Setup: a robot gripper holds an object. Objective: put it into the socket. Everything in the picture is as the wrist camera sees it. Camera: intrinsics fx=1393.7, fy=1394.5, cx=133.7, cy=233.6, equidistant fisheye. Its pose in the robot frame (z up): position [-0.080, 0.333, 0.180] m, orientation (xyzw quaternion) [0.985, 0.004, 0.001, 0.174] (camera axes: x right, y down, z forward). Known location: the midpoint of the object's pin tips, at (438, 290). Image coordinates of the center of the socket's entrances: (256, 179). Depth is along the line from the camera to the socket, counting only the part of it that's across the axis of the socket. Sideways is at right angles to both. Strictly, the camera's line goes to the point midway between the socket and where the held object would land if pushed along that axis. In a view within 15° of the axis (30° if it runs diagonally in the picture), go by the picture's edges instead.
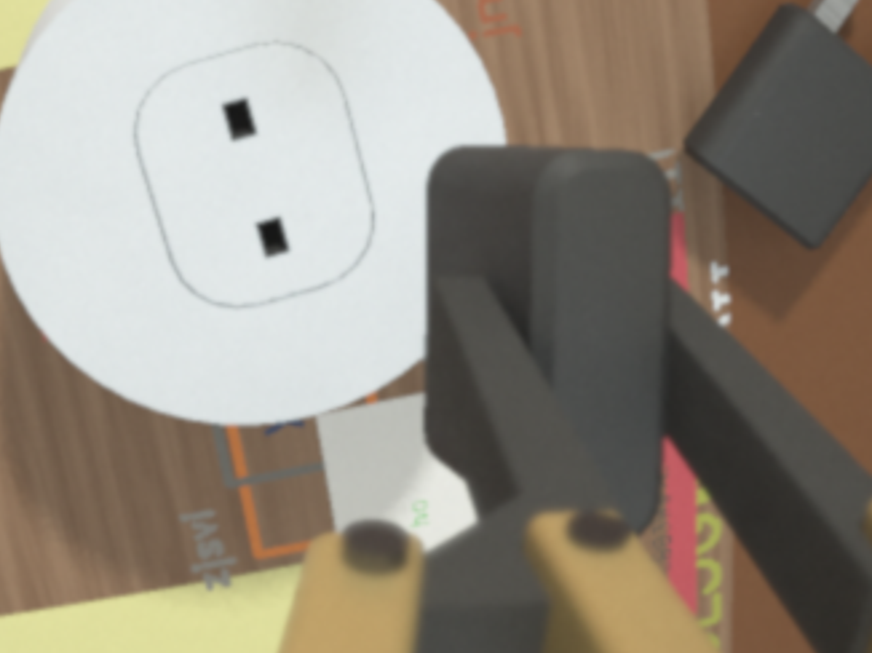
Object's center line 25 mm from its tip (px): (503, 315)
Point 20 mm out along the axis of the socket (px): (267, 218)
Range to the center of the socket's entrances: 23.8 cm
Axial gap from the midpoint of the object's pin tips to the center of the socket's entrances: 60.5 mm
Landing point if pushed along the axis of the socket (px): (366, 155)
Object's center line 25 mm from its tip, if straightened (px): (482, 373)
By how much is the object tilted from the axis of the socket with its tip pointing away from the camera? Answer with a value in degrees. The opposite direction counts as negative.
12.7
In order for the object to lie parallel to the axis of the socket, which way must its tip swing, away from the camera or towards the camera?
Towards
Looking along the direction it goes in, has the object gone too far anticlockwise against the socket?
No
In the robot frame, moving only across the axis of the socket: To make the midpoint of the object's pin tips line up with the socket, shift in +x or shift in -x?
-x
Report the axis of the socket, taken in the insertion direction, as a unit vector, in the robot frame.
[0.00, 0.00, -1.00]
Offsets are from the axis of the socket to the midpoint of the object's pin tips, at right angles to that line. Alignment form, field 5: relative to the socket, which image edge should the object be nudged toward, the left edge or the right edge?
Left edge
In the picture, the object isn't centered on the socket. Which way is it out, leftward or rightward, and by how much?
Rightward, 19.0 mm
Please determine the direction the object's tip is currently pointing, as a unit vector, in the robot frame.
[-0.08, -0.27, -0.96]
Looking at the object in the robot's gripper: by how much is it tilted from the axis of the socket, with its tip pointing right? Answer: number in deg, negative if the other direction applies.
-10.4
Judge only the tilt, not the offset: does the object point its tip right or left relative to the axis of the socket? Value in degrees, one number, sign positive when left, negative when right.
10.4
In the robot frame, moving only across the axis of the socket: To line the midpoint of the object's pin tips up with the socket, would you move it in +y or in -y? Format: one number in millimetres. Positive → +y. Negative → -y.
-4.5
